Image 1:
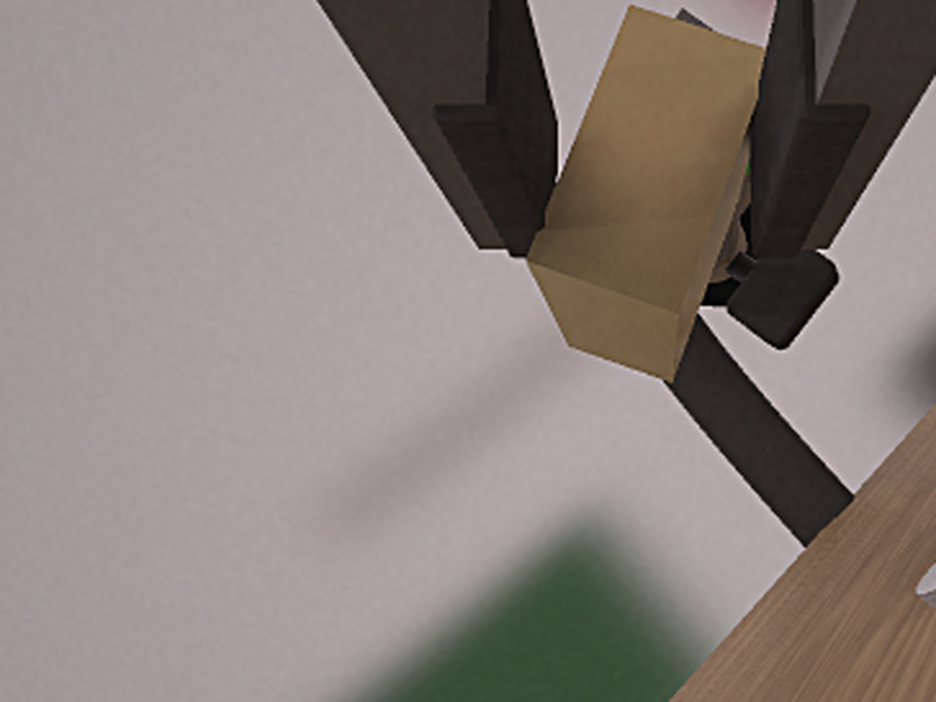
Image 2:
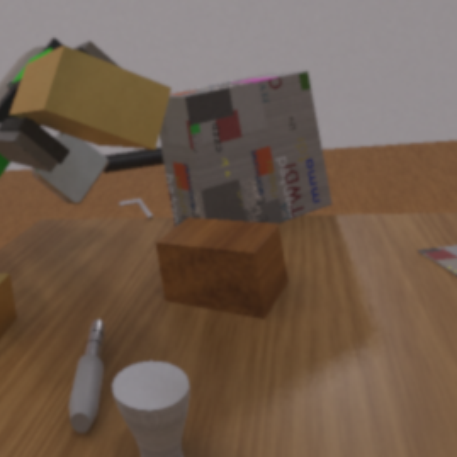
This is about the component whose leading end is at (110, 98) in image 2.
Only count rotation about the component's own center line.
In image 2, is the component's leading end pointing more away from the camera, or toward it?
Toward
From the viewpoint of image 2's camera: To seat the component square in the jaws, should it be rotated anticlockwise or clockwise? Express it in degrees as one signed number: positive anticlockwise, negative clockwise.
-19.8
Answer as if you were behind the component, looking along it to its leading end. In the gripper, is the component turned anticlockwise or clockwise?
Clockwise
